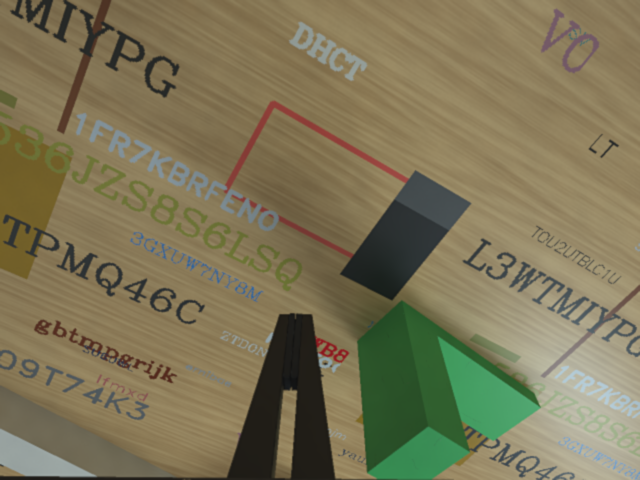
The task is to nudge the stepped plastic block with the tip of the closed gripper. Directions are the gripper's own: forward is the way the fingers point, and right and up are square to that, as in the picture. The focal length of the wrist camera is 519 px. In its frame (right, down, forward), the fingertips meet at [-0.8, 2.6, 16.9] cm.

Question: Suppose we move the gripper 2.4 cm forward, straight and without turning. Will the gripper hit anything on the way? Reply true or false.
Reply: false

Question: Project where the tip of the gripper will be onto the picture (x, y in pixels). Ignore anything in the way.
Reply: [299, 277]

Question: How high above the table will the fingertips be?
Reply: 2.0 cm
